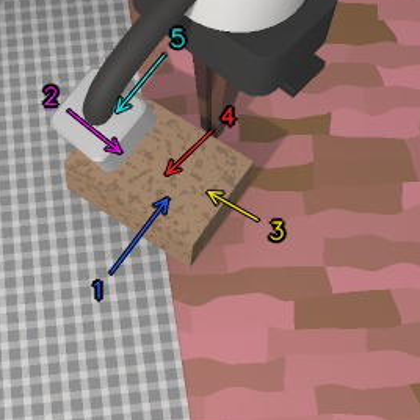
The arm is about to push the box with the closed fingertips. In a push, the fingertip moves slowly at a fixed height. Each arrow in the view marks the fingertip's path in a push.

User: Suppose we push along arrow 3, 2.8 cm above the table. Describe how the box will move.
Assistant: It slides along with almost no turn.
